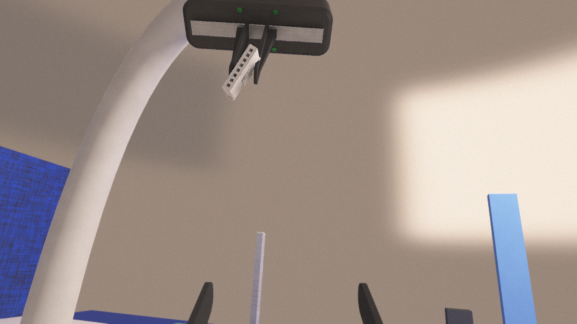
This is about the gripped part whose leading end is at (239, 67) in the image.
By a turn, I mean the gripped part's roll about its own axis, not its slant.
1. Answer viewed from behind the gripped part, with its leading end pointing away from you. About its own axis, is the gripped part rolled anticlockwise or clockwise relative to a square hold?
anticlockwise

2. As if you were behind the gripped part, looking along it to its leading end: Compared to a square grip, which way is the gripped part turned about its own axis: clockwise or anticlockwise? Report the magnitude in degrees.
28 deg anticlockwise

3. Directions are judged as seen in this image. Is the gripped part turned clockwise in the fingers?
yes

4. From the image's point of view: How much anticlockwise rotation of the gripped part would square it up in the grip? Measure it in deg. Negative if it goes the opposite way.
28
